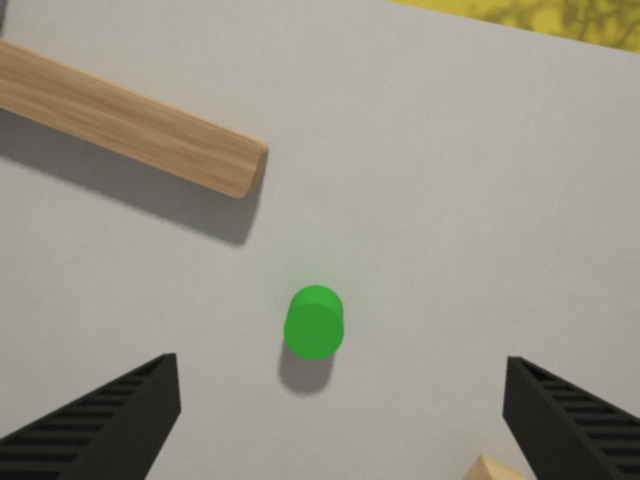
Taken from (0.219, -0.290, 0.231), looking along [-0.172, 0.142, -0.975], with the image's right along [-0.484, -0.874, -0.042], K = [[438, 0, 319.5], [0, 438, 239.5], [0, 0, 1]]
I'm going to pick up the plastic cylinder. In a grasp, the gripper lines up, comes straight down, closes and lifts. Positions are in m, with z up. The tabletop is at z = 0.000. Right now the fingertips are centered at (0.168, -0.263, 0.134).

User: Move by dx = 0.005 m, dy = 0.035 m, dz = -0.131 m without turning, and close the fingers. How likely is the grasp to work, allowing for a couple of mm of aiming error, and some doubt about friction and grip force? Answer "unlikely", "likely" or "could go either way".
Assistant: unlikely

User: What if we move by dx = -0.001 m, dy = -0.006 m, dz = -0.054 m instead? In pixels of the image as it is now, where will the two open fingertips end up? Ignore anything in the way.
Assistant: (245, 298) and (465, 299)

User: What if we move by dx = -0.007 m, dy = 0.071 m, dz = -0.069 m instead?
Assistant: (108, 378) and (294, 380)

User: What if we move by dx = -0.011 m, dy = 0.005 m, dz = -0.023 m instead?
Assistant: (210, 378) and (475, 381)

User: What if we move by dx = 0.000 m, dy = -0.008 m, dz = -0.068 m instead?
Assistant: (257, 282) and (460, 282)
